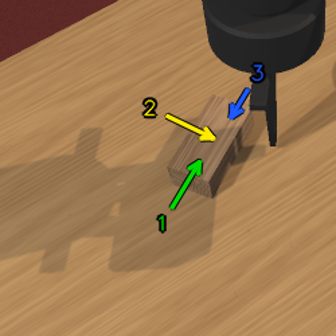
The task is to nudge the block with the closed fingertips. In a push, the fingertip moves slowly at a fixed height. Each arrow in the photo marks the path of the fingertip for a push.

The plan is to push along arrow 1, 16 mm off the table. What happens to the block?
It slides along with almost no turn.
